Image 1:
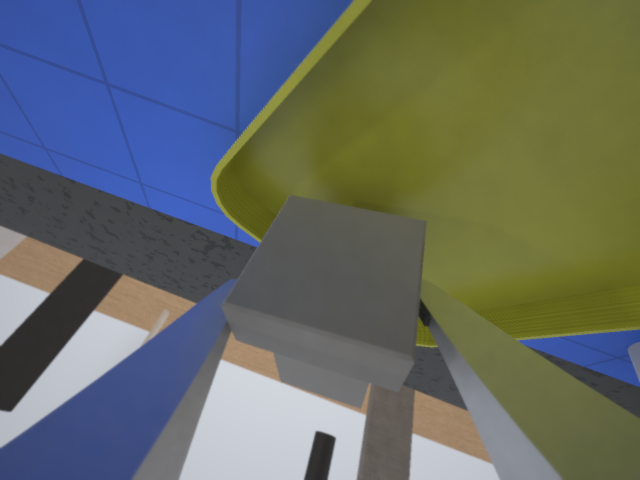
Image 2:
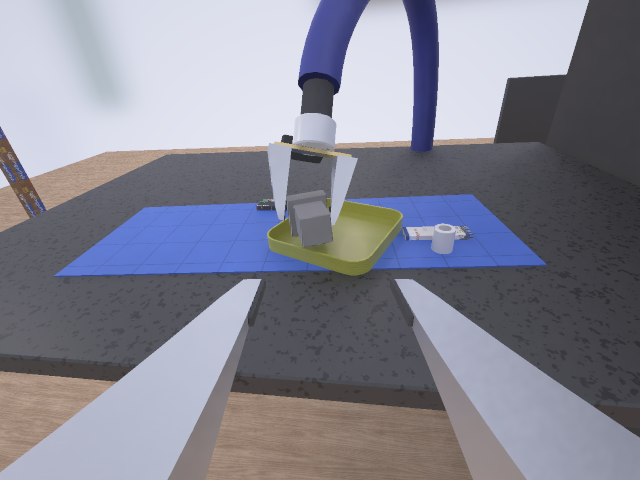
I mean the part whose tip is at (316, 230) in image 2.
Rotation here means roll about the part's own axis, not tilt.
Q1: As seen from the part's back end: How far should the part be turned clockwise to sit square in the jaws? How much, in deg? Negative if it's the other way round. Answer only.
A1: -18
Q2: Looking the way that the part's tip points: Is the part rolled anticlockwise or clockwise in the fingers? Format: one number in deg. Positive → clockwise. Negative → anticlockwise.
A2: 18
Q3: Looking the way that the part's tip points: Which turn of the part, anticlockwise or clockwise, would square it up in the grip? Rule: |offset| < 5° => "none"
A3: anticlockwise
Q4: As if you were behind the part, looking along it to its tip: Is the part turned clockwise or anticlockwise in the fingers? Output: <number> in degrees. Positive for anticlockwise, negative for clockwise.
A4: -18
